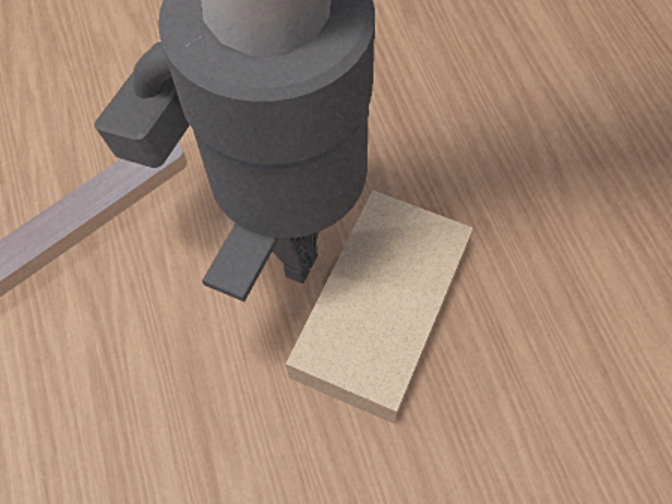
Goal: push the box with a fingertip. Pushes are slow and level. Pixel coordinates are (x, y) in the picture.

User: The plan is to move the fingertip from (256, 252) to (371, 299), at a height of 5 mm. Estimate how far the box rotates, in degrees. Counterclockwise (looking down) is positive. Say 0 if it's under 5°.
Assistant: 0
